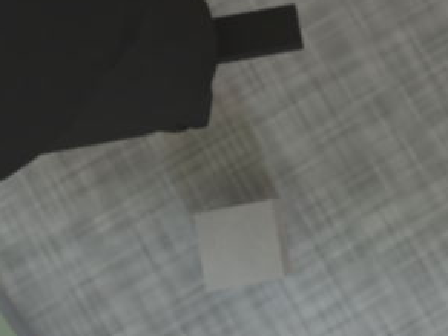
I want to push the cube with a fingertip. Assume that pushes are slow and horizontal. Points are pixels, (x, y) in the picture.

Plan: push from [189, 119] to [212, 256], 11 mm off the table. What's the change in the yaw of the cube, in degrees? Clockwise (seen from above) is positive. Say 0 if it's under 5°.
-30

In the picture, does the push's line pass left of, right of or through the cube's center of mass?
Left of it

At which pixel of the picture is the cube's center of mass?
[245, 243]

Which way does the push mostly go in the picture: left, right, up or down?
down
